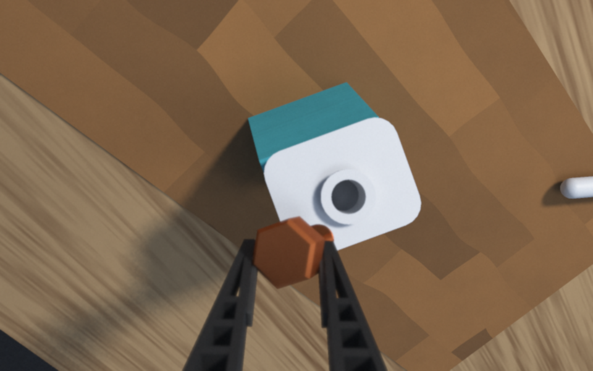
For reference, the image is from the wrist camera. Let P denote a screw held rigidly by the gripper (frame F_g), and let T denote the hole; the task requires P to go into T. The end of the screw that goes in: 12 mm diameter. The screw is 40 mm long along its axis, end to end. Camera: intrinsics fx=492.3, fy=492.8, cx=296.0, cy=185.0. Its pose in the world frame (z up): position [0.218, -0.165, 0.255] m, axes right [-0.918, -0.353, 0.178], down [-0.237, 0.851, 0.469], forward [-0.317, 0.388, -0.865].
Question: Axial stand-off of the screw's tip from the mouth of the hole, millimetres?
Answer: Hard to tell when looking along the axis: probably 4 to 24 mm. A look from the side would settle it.
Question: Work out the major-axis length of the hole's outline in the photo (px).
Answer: 35 px
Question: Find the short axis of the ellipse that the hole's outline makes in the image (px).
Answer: 34 px
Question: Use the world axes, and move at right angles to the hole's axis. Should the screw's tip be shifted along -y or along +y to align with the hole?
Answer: -y
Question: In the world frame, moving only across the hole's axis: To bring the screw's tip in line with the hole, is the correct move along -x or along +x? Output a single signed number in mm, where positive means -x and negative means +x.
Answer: 7.3
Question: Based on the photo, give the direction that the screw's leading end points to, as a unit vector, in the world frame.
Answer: [-0.59, 0.25, -0.77]
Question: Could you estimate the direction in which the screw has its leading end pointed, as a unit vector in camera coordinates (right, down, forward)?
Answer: [0.32, -0.01, 0.95]
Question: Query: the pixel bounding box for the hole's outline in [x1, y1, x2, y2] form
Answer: [331, 179, 365, 214]
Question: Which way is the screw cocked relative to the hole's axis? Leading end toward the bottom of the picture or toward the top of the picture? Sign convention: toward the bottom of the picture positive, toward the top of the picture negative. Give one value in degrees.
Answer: 1
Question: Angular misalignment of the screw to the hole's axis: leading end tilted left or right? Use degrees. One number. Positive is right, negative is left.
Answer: 19
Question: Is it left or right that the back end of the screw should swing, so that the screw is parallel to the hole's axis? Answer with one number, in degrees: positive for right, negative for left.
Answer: 19
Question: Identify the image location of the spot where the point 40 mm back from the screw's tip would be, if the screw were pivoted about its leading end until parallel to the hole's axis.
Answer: [327, 256]
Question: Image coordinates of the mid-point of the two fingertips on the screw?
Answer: [288, 246]
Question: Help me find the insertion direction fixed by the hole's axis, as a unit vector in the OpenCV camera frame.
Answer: [-0.01, -0.02, 1.00]
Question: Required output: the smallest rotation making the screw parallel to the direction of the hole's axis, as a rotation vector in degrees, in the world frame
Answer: [4, -17, -9]
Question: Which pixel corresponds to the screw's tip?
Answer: [319, 239]
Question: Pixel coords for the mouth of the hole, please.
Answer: [348, 196]
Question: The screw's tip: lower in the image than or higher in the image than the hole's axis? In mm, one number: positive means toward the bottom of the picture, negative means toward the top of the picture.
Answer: 15.6
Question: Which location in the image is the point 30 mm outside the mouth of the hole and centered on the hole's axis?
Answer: [359, 200]
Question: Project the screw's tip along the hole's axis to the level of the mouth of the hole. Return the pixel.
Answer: [317, 236]
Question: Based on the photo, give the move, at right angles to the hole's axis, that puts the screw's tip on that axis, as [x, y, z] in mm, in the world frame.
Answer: [-7.3, -17.5, -5.1]
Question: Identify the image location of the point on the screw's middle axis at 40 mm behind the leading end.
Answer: [282, 254]
